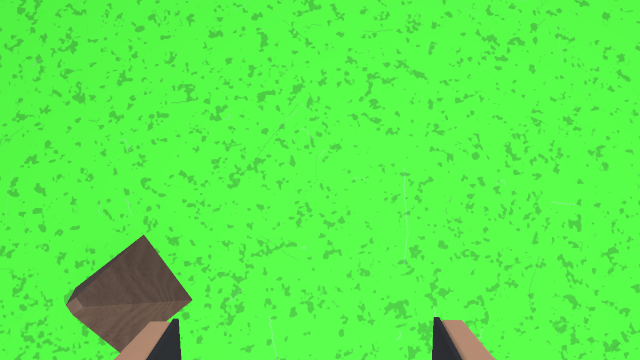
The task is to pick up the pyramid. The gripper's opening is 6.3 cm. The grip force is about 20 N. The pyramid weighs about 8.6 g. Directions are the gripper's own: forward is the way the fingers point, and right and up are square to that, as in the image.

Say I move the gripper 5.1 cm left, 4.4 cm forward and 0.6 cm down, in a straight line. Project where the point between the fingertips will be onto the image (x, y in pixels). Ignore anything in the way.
[165, 291]

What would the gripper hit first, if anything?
The pyramid

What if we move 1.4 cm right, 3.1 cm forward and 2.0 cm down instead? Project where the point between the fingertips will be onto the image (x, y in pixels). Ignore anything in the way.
[352, 347]

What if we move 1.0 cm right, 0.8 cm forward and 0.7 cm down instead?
[344, 351]

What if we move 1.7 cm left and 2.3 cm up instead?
[235, 256]

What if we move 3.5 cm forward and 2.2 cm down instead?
[310, 347]

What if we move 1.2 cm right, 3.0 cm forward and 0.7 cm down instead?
[346, 313]

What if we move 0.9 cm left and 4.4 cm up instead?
[265, 171]

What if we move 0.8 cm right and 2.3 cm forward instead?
[336, 302]

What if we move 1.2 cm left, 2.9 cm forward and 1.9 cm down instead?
[273, 348]
